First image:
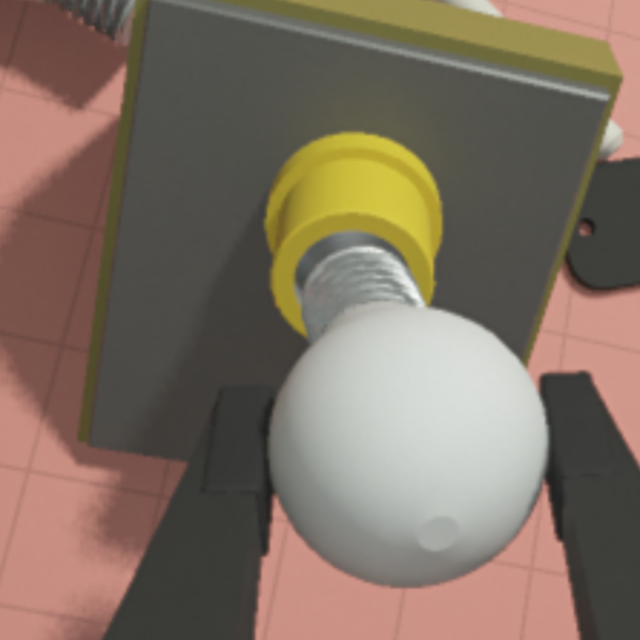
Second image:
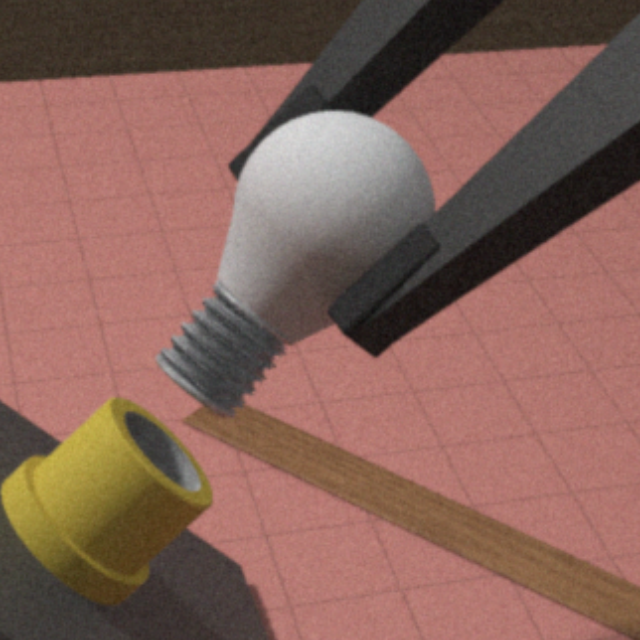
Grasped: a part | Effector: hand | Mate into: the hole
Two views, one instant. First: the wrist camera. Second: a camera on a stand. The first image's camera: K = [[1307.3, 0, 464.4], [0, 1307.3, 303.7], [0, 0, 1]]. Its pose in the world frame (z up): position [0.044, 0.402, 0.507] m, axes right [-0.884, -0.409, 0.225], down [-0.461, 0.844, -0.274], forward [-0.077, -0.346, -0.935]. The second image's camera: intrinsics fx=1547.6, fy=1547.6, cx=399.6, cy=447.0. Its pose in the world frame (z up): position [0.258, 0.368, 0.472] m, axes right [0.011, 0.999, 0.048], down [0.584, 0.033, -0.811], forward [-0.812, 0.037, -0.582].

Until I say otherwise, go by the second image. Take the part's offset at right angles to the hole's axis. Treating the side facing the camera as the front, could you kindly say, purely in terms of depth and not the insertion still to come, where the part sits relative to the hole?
In front of it
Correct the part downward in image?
Yes
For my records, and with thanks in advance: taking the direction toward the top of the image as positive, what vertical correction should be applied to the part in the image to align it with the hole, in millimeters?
-4 mm
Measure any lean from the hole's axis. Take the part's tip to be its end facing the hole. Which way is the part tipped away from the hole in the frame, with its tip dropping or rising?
dropping
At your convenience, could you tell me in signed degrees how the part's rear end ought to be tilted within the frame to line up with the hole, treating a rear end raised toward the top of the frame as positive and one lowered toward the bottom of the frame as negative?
-8°
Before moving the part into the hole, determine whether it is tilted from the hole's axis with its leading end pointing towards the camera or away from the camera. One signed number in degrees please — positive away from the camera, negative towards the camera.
-6
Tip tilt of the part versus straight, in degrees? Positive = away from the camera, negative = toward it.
-6°
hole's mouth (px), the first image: (352, 283)
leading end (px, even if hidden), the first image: (357, 296)
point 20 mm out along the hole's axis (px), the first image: (351, 355)
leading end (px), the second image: (193, 389)
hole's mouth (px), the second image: (162, 450)
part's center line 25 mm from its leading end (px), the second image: (288, 271)
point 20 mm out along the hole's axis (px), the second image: (247, 372)
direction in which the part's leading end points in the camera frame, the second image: [-0.64, 0.77, 0.09]
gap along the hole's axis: 12 mm
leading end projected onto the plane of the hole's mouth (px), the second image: (142, 436)
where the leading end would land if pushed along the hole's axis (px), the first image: (358, 255)
